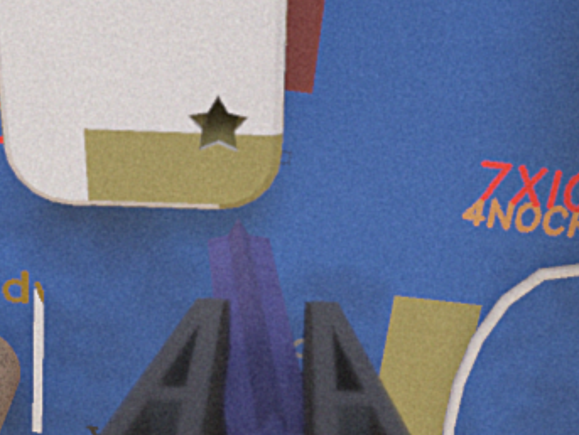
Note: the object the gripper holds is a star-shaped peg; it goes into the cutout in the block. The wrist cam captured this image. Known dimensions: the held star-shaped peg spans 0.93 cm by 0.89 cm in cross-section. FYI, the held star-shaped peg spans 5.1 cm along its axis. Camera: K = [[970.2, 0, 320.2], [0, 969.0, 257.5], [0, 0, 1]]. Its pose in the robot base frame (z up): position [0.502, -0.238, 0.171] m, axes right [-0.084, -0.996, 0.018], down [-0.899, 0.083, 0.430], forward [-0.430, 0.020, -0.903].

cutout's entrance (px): (218, 126)
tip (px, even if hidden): (238, 246)
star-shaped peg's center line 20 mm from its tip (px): (248, 310)
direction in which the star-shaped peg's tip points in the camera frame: [-0.15, -0.44, 0.89]
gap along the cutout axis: 16.4 mm
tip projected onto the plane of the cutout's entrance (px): (243, 205)
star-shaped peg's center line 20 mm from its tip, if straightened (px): (229, 309)
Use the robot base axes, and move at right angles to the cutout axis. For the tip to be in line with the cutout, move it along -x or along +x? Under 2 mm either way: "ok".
+x
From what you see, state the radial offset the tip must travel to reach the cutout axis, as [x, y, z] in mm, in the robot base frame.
[14.2, 2.5, 0.0]
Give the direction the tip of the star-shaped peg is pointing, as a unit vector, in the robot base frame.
[0.03, 0.13, -0.99]
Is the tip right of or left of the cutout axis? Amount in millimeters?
6.5 mm right
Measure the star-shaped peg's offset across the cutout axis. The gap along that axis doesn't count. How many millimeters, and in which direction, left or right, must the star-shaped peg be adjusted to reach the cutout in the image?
6.5 mm, left
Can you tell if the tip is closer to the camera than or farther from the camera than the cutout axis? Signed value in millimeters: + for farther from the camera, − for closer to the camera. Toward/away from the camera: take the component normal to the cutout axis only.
12.8
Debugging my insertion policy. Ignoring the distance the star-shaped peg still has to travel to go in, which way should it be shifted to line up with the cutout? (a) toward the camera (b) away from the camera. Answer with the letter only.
a
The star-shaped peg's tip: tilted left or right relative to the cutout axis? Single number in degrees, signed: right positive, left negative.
-7.5
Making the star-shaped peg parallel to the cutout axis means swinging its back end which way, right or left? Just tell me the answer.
left
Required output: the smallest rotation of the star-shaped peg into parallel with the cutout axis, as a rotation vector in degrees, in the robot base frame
[-7, 1, 0]
